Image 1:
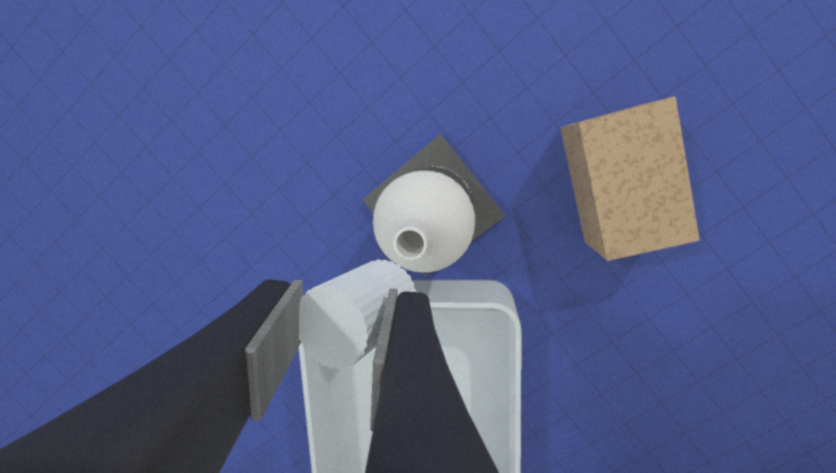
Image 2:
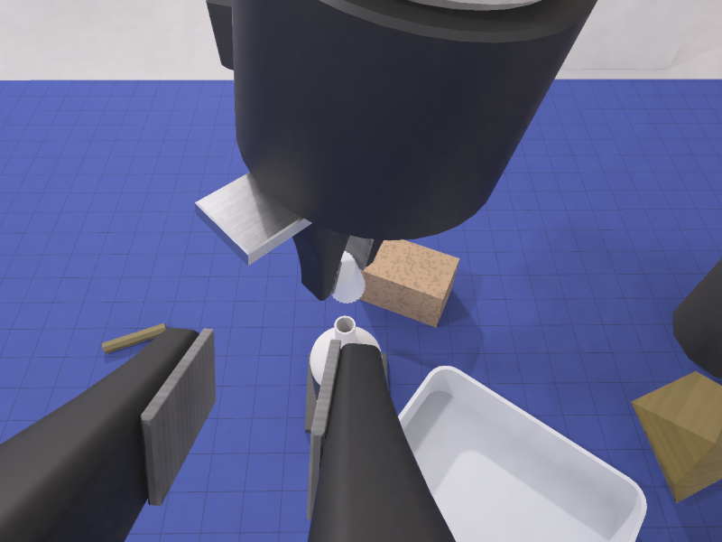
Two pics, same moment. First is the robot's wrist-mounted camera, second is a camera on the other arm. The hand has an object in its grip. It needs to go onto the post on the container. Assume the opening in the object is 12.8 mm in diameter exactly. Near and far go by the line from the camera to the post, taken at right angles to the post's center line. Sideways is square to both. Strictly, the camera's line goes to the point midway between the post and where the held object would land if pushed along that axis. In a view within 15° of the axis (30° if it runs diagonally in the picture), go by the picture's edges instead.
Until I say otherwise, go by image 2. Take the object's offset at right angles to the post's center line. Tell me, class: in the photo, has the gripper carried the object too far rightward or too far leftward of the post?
It has carried it too far rightward.
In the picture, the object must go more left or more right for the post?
More left
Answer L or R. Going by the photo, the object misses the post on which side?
R
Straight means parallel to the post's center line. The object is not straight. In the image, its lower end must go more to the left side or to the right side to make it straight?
left
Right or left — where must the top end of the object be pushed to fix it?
It must be pushed to the right.
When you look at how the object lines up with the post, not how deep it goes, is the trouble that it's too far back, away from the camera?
No
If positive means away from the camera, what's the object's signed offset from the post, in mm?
-2 mm
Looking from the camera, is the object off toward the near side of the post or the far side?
Near side
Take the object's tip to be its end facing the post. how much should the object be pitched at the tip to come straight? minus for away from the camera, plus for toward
+12°
